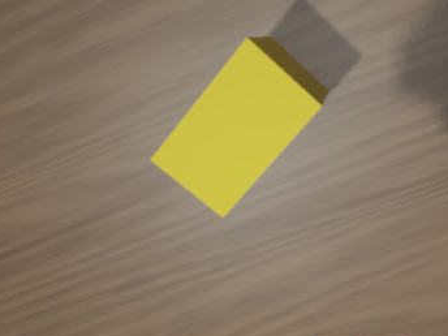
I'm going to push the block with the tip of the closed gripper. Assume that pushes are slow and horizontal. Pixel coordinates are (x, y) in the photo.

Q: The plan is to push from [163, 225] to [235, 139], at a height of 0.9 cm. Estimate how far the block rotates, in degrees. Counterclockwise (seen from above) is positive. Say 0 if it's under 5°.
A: 0
